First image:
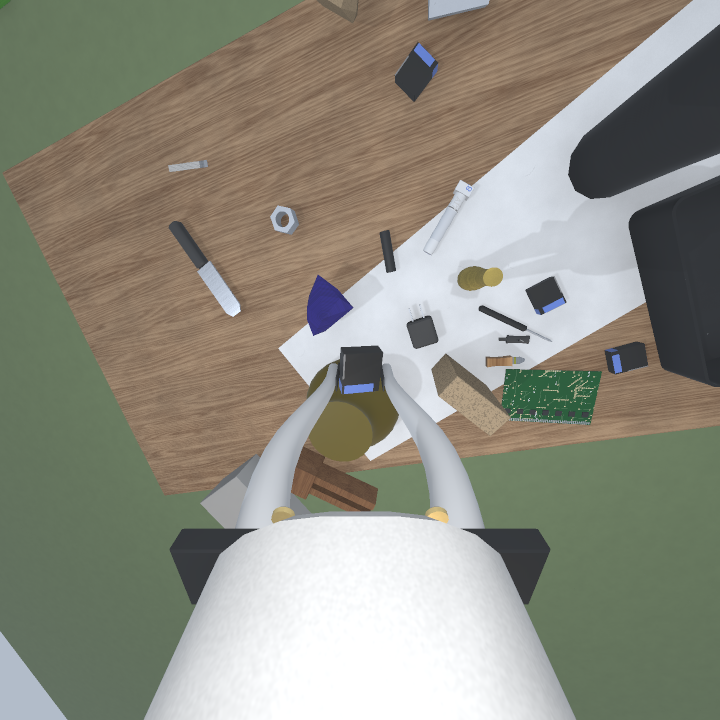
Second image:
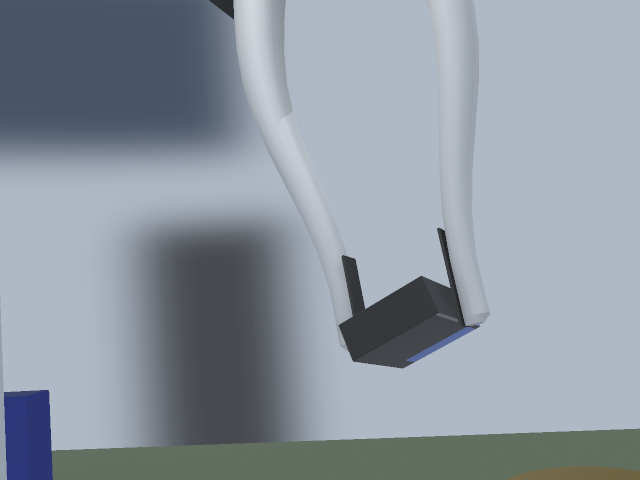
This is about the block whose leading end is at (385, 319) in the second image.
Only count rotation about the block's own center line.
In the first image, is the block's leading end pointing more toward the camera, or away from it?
toward
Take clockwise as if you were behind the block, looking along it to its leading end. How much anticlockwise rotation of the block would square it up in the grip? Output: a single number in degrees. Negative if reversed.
15
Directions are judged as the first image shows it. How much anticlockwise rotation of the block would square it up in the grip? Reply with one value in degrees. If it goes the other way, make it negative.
-15
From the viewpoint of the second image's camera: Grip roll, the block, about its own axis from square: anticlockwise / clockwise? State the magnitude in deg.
15° anticlockwise
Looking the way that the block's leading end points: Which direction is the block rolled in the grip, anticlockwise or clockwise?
clockwise
